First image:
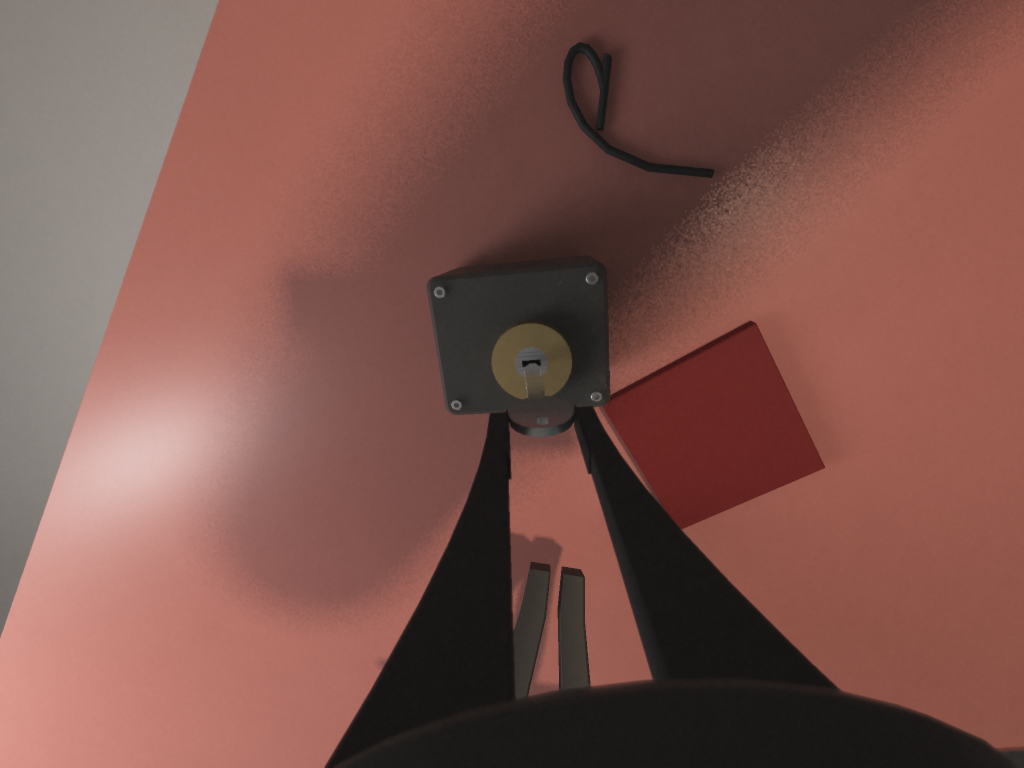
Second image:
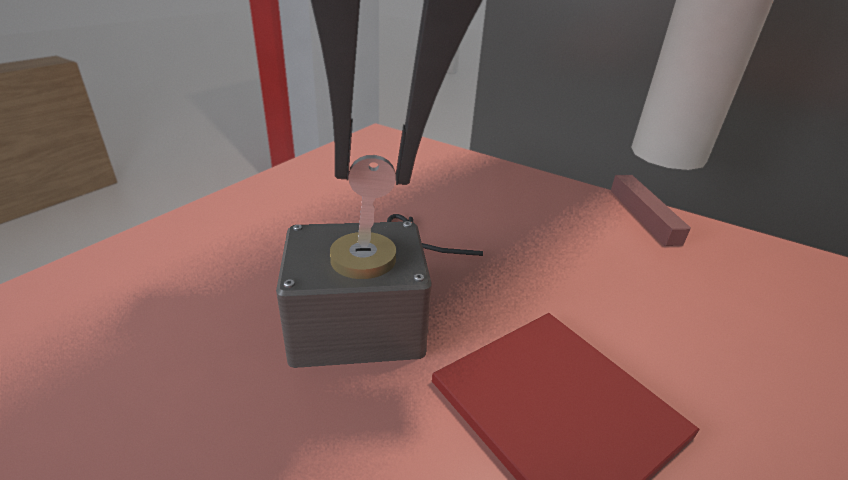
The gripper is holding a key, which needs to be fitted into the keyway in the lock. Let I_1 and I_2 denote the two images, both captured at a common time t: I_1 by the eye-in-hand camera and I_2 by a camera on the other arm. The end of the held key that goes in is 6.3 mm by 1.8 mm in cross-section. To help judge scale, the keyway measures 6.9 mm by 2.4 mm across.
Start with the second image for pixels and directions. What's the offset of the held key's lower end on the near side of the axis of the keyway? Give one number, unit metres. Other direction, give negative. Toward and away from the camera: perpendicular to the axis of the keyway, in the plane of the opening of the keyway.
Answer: 0.0004

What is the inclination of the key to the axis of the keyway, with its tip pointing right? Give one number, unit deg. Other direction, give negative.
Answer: -6

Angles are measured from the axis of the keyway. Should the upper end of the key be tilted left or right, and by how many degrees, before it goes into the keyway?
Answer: Left, 6 degrees

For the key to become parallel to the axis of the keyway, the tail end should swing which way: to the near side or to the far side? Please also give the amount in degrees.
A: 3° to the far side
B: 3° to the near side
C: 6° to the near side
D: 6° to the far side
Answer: D

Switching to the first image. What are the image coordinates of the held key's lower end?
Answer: (532, 365)

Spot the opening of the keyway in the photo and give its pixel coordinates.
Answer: (531, 363)

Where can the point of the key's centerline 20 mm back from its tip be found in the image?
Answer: (536, 389)

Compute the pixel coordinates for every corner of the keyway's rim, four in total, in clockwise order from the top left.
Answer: (521, 360), (540, 359), (540, 365), (522, 366)

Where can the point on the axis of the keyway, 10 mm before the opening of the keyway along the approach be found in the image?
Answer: (530, 371)

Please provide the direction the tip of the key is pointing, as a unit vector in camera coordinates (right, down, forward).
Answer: [-0.02, -0.43, 0.90]

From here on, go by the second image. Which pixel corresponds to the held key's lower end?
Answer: (364, 246)

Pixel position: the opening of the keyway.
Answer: (363, 249)

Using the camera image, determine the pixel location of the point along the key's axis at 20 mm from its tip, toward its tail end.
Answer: (368, 210)

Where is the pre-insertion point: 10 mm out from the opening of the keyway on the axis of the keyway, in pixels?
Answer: (362, 231)

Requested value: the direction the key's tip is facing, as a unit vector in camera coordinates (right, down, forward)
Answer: [-0.17, 0.76, 0.62]

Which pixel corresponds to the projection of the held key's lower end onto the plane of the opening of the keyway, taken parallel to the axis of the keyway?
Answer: (364, 250)

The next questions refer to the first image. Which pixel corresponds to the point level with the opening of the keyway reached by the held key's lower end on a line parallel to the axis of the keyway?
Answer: (532, 364)

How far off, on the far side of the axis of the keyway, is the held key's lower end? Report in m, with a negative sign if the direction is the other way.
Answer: 0.0003

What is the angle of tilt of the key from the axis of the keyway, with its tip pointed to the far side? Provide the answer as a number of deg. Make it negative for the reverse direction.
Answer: -5

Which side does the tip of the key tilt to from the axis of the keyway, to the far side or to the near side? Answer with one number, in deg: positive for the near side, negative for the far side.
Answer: 5
